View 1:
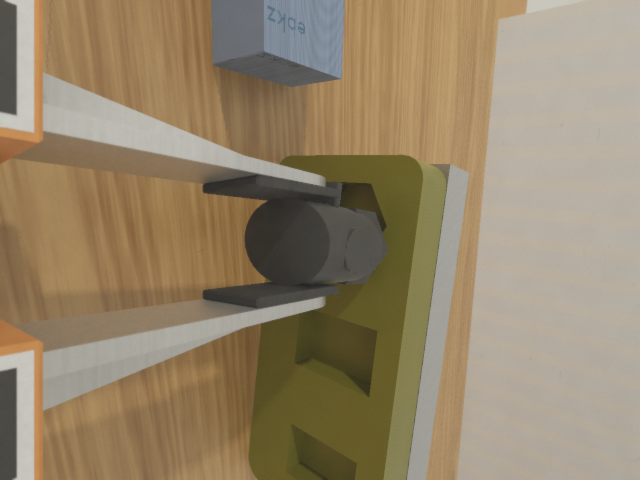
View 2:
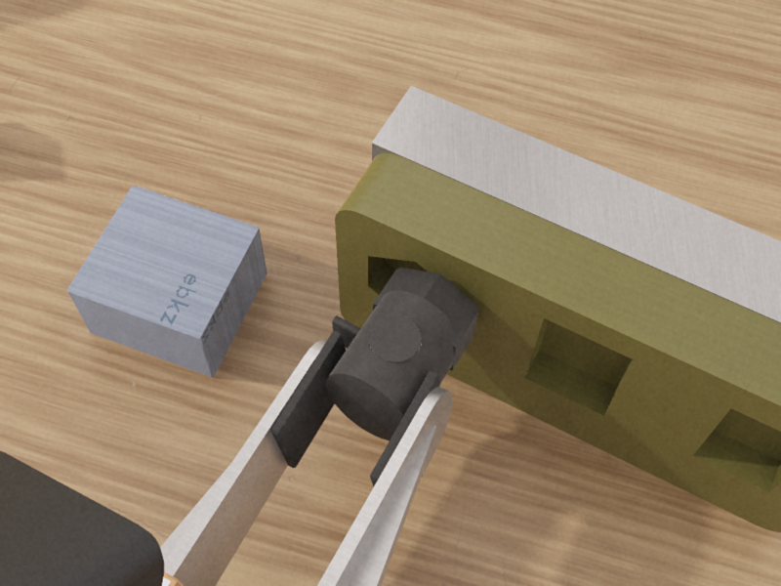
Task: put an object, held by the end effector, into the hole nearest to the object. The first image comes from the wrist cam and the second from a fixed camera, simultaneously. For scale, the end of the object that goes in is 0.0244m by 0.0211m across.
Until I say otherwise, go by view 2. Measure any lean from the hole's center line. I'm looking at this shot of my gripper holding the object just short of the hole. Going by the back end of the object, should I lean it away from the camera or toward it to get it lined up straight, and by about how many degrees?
Toward the camera, 2°
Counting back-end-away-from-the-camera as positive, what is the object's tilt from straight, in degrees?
2 degrees
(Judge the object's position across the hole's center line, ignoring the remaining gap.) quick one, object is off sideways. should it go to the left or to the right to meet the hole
to the left
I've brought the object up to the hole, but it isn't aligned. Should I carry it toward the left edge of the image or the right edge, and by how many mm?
The left edge, 5.7 mm
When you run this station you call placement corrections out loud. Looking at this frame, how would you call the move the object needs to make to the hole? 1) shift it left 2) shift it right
1
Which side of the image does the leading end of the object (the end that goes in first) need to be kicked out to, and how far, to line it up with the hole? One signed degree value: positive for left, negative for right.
2°
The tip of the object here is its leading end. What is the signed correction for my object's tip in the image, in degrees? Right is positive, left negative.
-2°
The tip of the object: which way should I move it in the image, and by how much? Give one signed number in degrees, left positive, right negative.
2°
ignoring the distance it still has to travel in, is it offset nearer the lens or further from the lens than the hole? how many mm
nearer the lens, 6.2 mm
